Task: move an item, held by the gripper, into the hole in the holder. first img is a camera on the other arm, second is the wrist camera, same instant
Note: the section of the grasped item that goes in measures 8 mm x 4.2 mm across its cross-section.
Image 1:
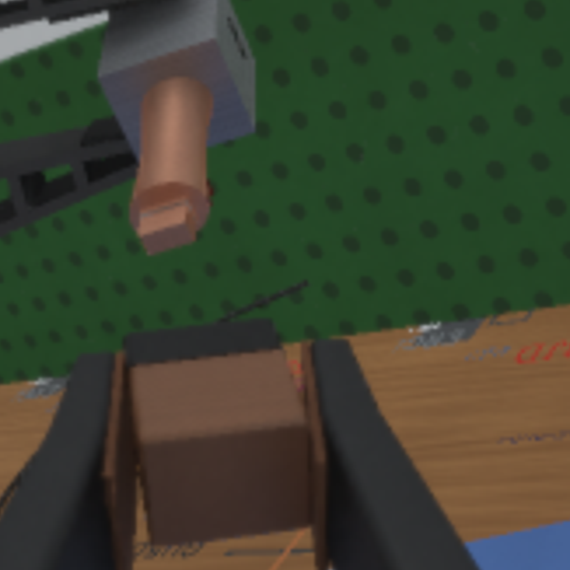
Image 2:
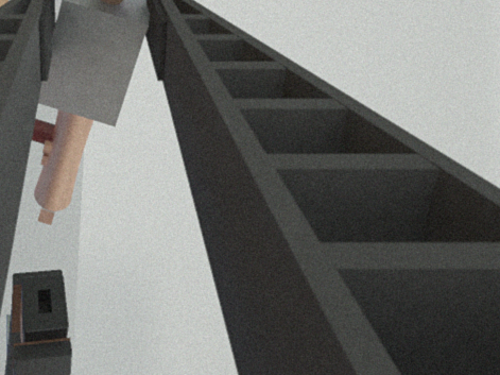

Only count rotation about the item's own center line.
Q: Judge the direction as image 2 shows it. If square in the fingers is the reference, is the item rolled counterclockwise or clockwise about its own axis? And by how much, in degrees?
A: Clockwise, 8°

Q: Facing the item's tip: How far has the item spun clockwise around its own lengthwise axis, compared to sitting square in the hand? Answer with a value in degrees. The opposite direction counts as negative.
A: -8
